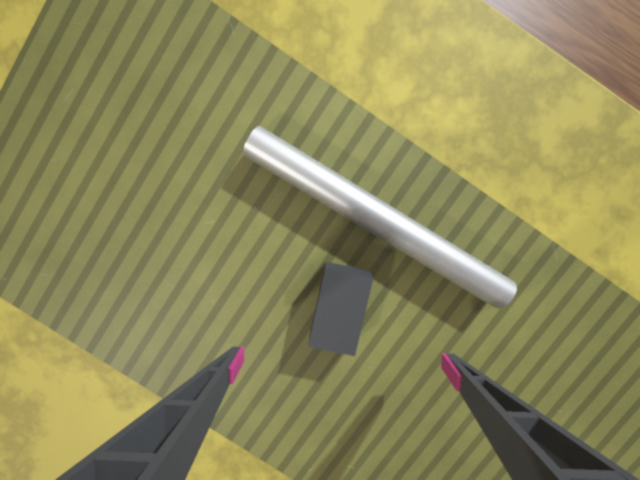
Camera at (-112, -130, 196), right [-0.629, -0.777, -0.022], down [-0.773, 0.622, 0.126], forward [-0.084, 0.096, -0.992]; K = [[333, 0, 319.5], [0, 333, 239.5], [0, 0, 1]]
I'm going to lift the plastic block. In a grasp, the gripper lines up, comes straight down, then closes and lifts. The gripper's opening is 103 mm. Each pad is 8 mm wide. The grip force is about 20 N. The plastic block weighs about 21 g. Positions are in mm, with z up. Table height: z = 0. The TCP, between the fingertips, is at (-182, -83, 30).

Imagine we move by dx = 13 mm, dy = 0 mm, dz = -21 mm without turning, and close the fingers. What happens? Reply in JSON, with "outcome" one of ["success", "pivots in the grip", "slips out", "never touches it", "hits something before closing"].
{"outcome": "success"}

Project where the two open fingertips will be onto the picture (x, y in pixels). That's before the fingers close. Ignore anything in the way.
(238, 321) and (414, 326)

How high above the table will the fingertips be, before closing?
9 mm
